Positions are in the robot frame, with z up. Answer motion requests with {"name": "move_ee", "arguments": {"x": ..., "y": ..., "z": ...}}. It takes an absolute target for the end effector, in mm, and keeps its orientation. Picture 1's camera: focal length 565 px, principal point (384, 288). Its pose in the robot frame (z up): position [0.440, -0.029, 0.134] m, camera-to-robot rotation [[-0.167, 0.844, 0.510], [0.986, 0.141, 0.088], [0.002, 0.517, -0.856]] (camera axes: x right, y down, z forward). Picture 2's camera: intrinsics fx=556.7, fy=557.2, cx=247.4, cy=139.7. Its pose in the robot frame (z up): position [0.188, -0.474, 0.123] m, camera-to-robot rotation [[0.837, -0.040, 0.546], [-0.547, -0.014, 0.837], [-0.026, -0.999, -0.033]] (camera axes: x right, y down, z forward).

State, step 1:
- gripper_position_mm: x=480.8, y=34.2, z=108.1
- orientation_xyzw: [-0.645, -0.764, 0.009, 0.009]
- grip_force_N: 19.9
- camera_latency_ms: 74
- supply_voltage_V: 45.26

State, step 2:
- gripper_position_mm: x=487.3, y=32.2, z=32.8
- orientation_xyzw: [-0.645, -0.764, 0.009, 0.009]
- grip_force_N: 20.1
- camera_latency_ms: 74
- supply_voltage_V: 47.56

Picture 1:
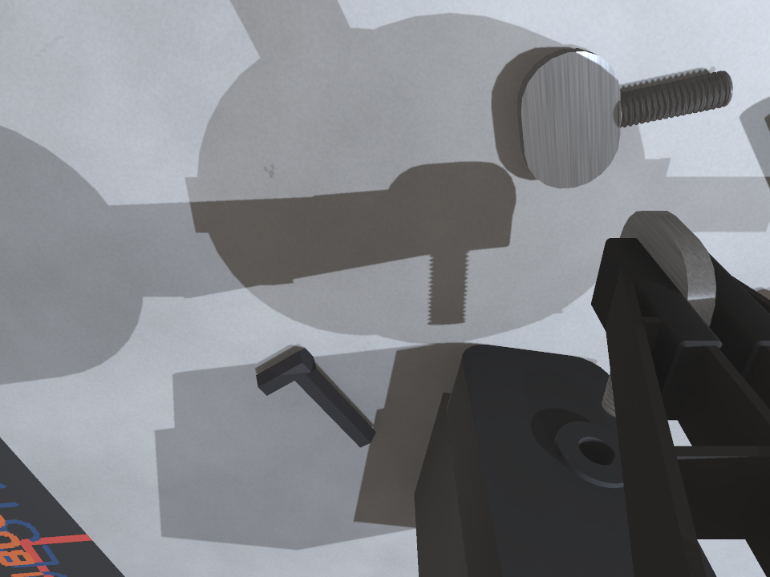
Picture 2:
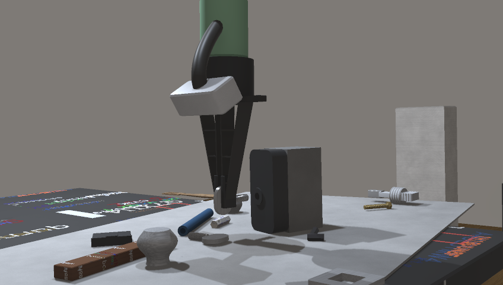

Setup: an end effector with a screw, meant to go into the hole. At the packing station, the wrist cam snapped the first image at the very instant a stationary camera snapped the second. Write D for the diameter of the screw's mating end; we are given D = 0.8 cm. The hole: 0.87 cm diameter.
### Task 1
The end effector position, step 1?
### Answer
x=480.8, y=34.2, z=108.1

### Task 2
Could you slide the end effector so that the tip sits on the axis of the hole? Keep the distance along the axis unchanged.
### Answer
{"name": "move_ee", "arguments": {"x": 487.3, "y": 32.0, "z": 32.8}}
